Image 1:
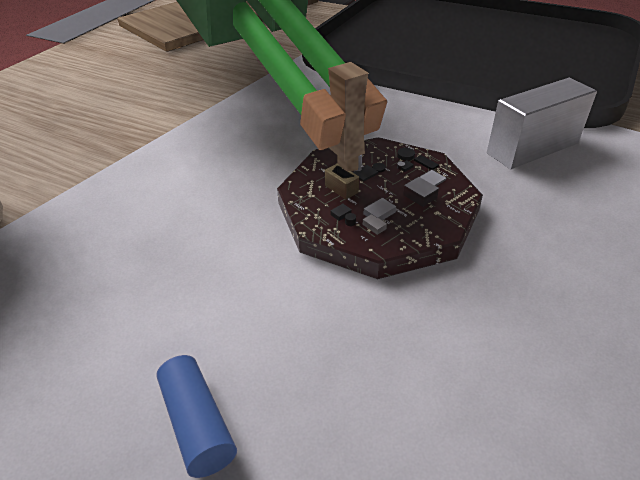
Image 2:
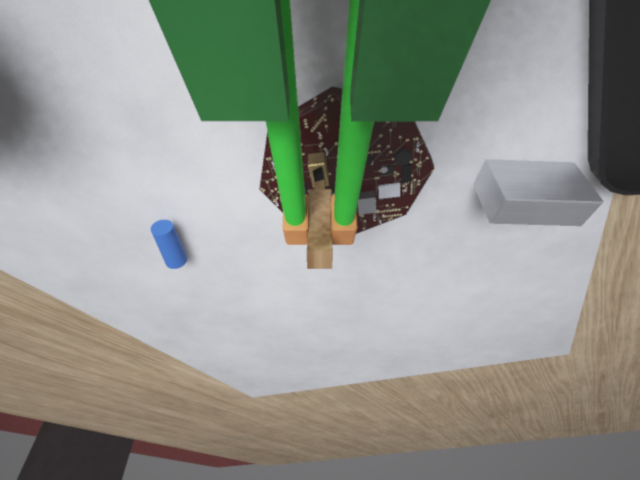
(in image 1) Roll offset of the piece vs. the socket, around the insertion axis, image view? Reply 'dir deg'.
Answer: cw 9.2
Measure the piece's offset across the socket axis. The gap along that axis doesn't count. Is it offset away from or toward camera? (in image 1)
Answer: Toward
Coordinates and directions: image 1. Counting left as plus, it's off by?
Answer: -1.8 mm
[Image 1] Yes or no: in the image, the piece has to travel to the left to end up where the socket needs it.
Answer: Yes
